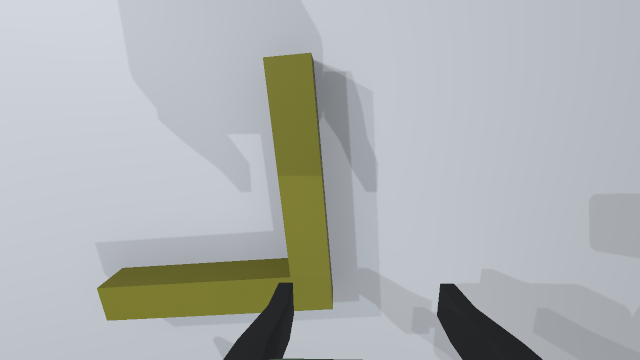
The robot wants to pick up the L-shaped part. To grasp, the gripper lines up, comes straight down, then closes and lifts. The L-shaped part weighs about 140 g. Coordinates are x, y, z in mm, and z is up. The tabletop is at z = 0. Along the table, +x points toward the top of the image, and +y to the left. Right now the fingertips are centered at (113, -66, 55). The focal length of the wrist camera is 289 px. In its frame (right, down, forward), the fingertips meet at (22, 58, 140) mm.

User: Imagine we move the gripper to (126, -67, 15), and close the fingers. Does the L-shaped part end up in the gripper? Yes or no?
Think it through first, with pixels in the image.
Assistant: Open fingertips: (301, 239) and (418, 240)
Their height above the table: 15 mm
Way in: a finger hits the L-shaped part at (289, 231).
Answer: No

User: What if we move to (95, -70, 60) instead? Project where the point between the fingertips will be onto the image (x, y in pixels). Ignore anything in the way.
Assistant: (372, 341)

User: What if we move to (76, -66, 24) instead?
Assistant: (357, 320)
